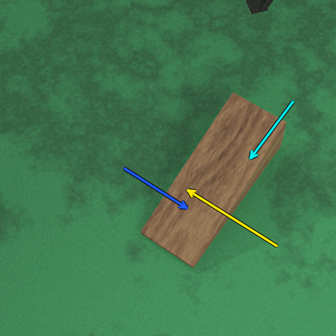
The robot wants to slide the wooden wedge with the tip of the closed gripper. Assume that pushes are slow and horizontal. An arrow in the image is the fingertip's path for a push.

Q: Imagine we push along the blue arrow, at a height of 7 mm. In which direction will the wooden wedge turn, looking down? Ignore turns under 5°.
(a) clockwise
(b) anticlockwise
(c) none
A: b
